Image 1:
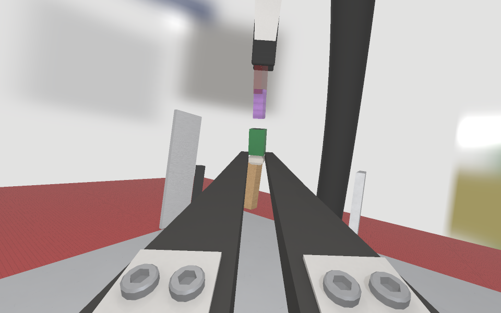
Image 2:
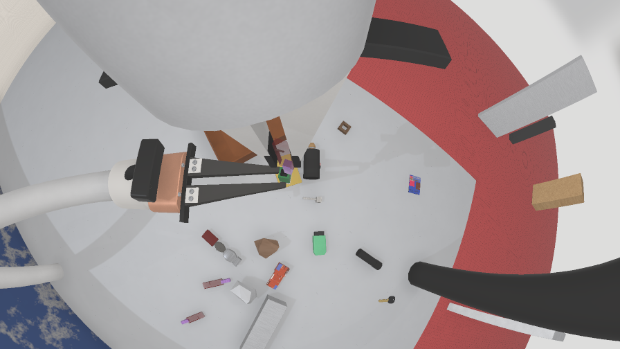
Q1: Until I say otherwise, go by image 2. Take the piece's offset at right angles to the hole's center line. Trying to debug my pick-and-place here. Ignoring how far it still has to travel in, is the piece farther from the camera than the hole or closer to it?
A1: Closer

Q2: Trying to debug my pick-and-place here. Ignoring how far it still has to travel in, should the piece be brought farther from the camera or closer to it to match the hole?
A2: Farther

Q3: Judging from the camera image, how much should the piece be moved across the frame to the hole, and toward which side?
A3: 5 mm toward the left
